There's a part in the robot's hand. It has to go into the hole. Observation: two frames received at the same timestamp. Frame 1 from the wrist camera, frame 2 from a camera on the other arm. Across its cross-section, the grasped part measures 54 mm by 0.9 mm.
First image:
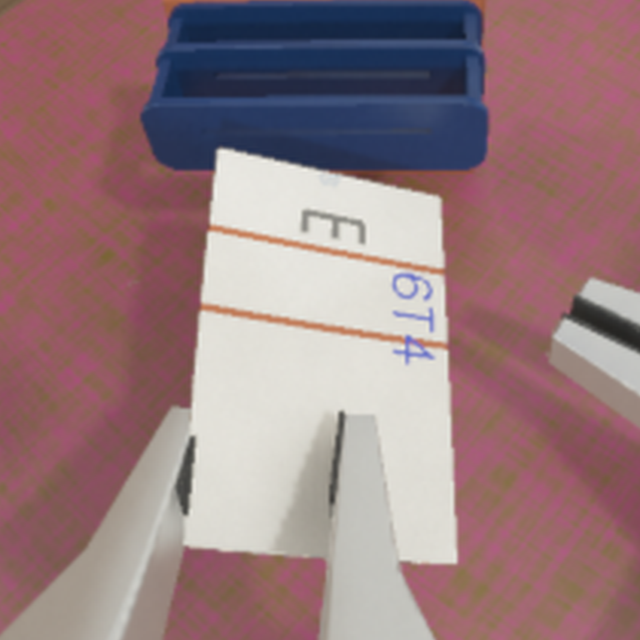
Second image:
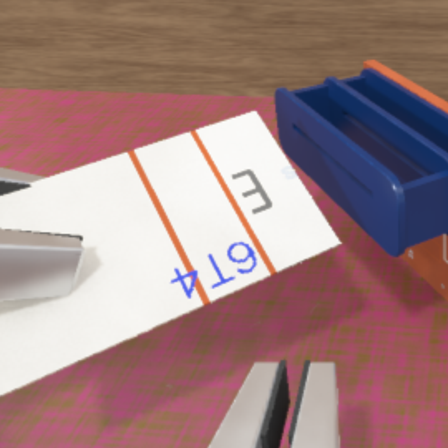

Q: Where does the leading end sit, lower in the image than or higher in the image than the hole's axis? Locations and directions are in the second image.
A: Lower
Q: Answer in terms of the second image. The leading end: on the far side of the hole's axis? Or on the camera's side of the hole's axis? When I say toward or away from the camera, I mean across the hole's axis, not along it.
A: Camera's side
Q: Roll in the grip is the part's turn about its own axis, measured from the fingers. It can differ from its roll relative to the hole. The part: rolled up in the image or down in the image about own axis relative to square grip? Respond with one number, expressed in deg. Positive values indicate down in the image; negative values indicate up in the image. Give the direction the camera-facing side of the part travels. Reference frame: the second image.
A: 25
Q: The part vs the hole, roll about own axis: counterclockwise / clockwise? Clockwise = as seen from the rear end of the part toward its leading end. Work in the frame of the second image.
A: Clockwise
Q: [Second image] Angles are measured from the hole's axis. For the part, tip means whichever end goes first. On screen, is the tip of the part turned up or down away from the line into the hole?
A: up
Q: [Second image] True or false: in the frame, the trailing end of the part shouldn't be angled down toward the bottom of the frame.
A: True
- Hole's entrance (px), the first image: [315, 131]
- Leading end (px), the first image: [332, 174]
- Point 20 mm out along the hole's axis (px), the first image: [308, 199]
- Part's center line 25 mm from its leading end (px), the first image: [329, 271]
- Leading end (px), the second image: [295, 173]
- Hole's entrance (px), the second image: [329, 157]
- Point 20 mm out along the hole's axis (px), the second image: [268, 174]
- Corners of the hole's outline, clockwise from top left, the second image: [292, 122], [372, 192], [372, 198], [293, 128]
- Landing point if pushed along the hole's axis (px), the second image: [336, 161]
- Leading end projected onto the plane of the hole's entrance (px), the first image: [336, 130]
